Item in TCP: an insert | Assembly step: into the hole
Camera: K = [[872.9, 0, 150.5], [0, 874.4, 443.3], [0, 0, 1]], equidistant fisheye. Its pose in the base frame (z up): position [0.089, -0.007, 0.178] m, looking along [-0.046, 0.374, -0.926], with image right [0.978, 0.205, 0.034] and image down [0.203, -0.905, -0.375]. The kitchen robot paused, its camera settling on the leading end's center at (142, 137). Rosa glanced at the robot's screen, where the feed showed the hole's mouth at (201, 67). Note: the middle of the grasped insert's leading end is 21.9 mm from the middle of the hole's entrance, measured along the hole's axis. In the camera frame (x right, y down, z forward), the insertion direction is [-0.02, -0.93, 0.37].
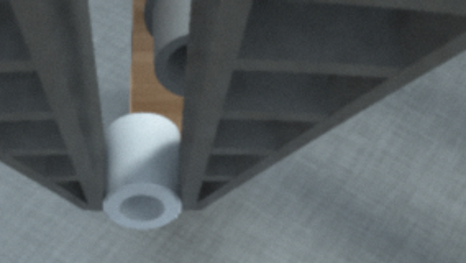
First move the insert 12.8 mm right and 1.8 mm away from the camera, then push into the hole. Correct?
Yes. It's already straight, so go ahead.
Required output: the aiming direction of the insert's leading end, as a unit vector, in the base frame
[-0.21, 0.98, 0.03]
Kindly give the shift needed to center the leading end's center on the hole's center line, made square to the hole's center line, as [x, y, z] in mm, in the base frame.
[12.6, 2.8, -0.7]
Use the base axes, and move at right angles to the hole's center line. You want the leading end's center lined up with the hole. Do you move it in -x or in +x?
+x
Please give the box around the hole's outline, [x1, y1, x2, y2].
[165, 41, 236, 91]
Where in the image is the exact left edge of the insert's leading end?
(105, 138)
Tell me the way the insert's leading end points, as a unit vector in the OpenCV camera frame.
[0.00, -0.94, 0.35]
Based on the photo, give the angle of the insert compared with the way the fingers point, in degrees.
70 degrees
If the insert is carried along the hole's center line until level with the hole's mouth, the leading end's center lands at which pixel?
(141, 63)
